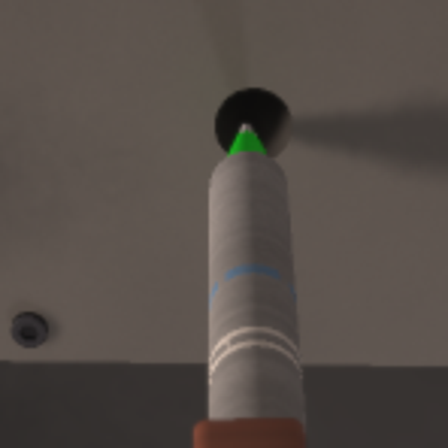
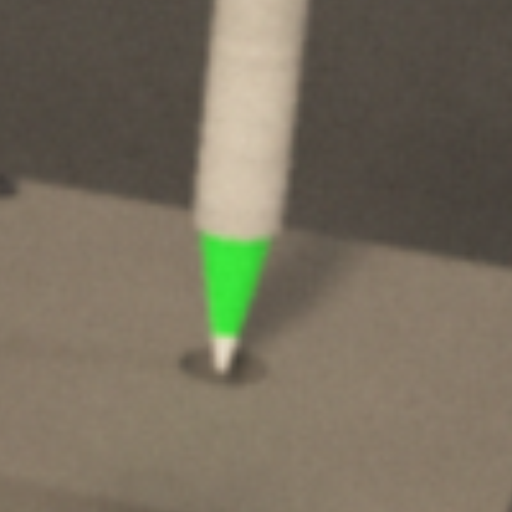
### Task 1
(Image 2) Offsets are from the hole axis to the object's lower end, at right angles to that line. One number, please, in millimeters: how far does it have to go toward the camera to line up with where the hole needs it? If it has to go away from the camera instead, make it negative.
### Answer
-0.9 mm

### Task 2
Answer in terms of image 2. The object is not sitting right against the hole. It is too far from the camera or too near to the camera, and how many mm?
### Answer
Too near to the camera, by 0.9 mm.

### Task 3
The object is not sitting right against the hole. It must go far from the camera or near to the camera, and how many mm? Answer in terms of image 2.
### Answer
Far from the camera, by 0.9 mm.
